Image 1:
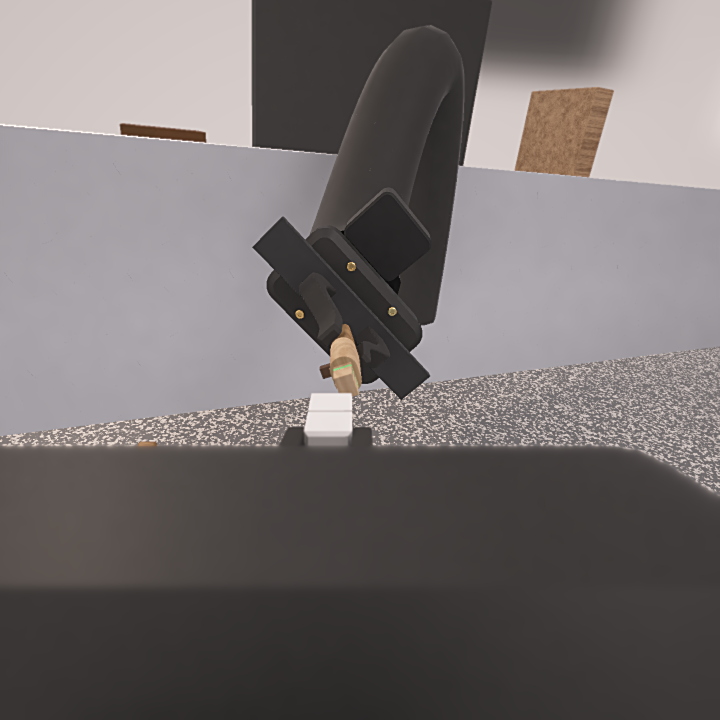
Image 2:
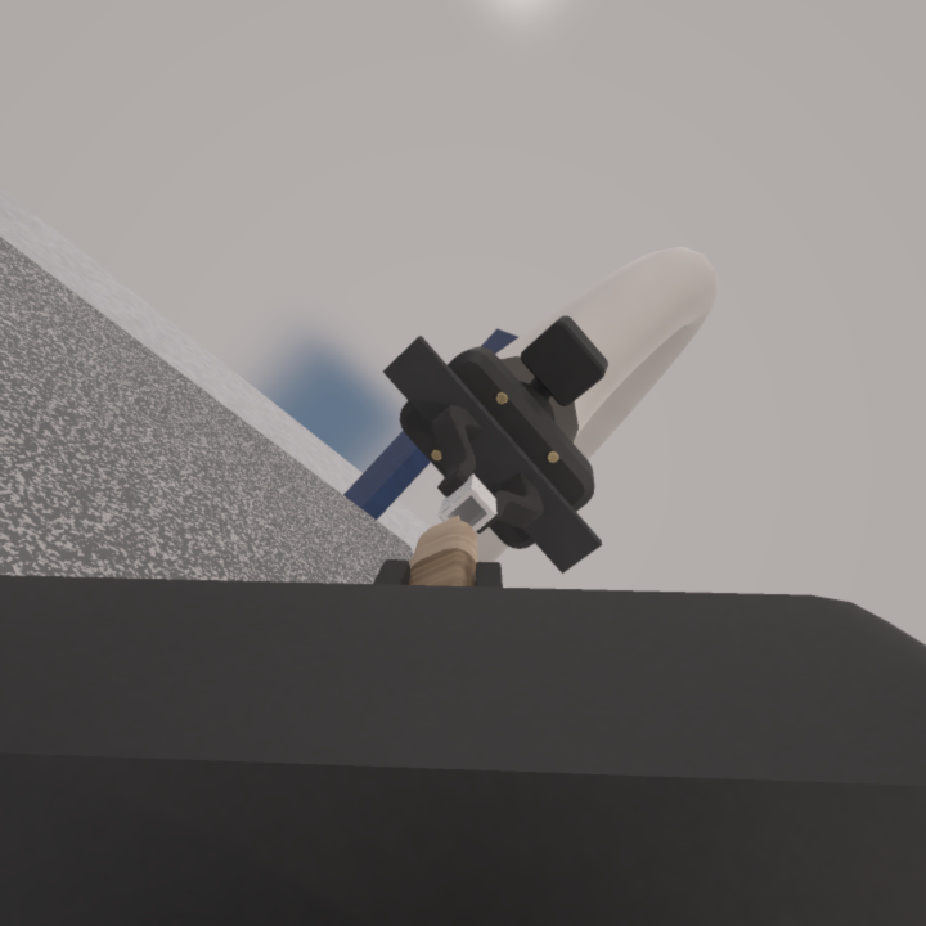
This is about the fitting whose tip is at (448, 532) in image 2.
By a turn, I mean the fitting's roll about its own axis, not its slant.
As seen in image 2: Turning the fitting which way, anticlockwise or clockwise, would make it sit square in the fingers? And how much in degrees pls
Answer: clockwise, 25°

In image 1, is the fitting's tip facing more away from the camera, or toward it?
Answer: toward

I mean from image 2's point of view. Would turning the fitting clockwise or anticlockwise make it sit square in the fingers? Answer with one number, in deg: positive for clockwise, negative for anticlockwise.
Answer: +25
